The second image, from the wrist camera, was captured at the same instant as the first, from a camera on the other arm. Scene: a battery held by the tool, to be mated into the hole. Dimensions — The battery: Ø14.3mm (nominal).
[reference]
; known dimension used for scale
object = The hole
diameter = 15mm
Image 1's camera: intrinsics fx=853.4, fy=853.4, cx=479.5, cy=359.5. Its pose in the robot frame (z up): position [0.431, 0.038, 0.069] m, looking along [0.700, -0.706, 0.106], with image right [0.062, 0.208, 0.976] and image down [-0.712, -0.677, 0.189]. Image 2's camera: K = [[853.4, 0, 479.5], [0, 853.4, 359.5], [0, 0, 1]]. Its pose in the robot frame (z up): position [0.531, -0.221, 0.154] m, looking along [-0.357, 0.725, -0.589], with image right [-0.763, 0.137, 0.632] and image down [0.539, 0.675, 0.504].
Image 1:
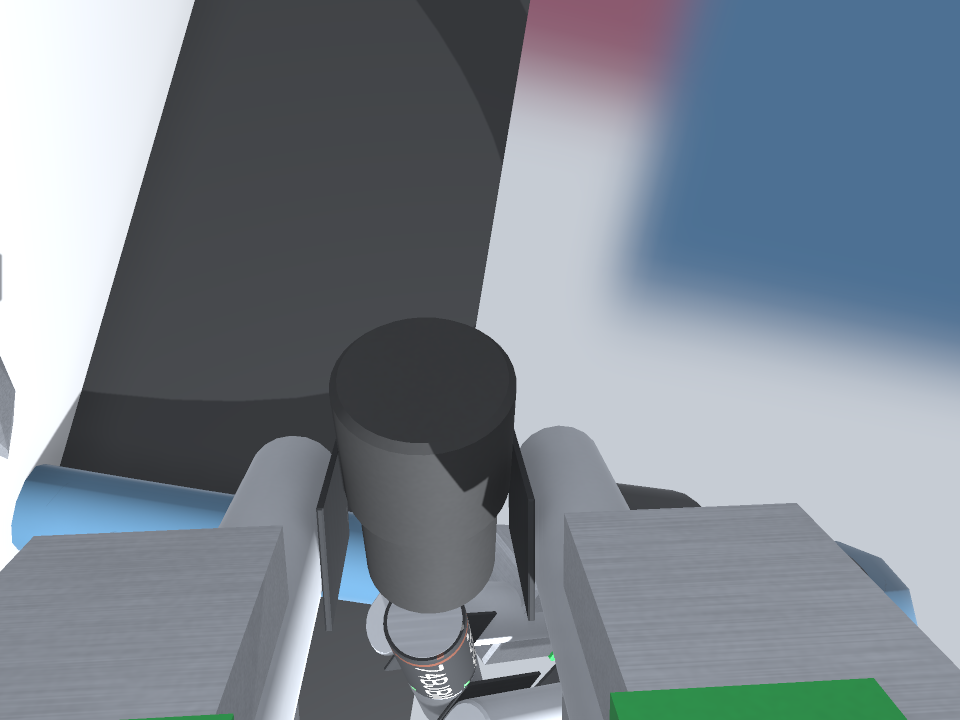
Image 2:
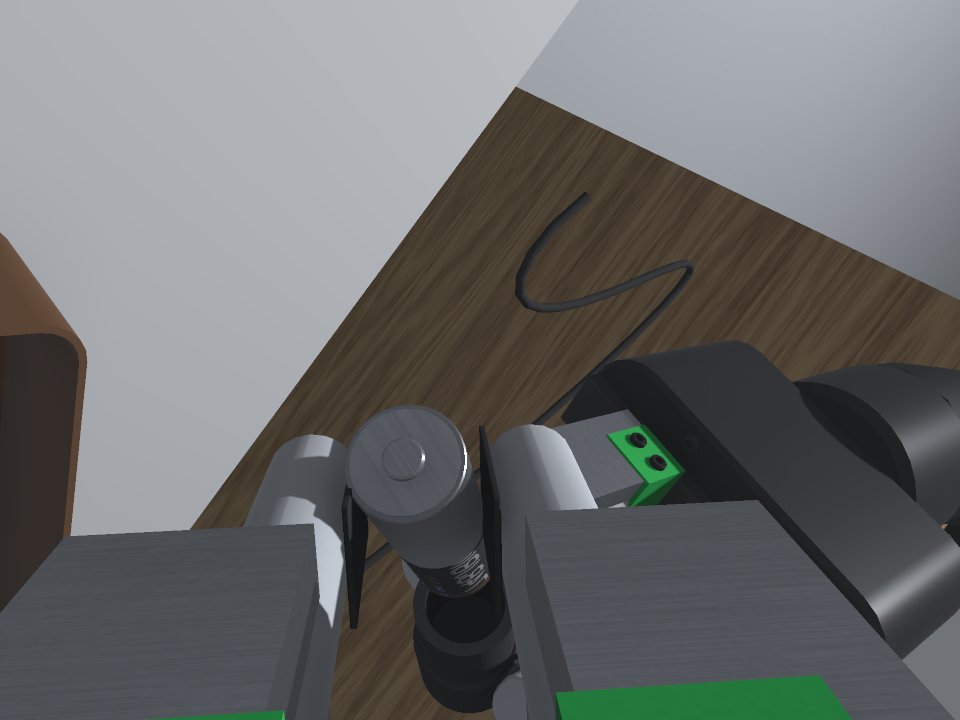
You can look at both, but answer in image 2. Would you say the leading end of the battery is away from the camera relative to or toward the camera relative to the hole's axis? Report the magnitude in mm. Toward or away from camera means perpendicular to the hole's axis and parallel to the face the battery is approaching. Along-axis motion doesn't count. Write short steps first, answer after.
Image 2: leading end at (455, 555), hole at (465, 602)
Image 1: leading end at (424, 619), hole at (431, 554)
Let g be the gap along the axis, d the offset away from image 2's camera, and s the offset to the right in image 2
s ≈ -0.9 mm
In image 2 it looks 7.8 mm out along the axis: 0.32 g + 0.95 d + 0.01 s = 7.8
In image 1 it looks 10.6 mm out along the axis: 0.52 g + 0.38 d + 0.76 s = 10.6
Solving: g = 20.8 mm, d = 1.2 mm
Answer: away, 1.2 mm
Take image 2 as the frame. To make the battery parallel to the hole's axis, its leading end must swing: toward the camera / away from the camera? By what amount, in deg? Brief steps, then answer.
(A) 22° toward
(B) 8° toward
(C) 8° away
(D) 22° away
If it were straight, the battery would be seen about 22° from end-on
It's seen about 14° from end-on
Its tail end leans 22 - 14 = 8° toward the camera, so its leading end points away from the camera
Answer: B
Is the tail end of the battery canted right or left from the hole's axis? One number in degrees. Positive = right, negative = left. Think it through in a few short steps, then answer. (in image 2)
Leading end at (455, 555)
50 mm back along its center line: (404, 461)
If it were straight, that would be at (440, 396)
The difference has a component of 40.6 px left
At about 8.59 px/mm, that's 40.6 / 8.59 = 4.7 mm
Its tail end leans asin(4.7 / 50) = 5° that way, so its leading end points right
Answer: -5
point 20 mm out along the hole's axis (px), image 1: (434, 618)
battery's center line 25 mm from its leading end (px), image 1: (440, 661)
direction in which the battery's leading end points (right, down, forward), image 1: [-0.07, -0.58, -0.82]
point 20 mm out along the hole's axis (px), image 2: (461, 563)
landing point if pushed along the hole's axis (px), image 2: (459, 596)
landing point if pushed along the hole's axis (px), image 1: (420, 554)
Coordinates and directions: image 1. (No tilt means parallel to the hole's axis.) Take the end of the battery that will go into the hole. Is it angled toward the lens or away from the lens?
Toward the lens
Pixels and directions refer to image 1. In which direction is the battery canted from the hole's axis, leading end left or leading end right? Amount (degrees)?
left, 6°
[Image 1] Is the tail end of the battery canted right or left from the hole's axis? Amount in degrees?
right, 6°
